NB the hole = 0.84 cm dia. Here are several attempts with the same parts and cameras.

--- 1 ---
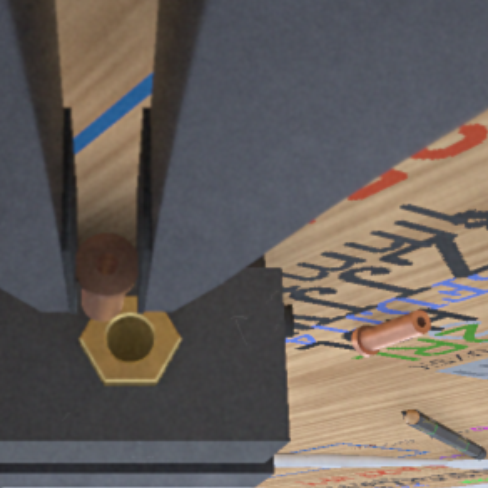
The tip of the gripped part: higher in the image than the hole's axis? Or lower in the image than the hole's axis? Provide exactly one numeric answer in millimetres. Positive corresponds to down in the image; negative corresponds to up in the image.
0
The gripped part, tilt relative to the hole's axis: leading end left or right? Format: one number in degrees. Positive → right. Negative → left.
-2

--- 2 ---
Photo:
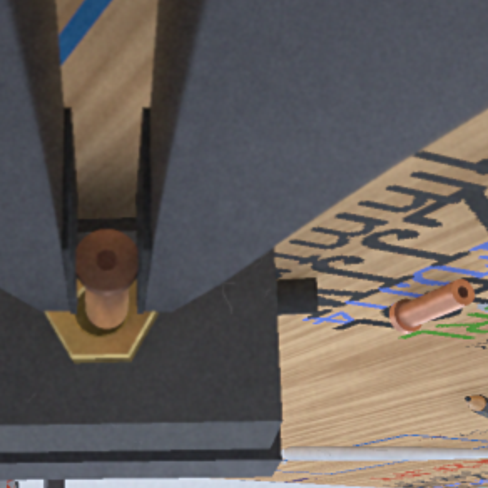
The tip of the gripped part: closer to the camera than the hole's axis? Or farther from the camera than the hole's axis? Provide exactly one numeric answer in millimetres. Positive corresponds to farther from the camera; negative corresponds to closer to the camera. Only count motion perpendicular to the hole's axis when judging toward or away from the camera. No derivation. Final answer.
-1
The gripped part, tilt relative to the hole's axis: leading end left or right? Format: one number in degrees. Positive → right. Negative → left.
-5
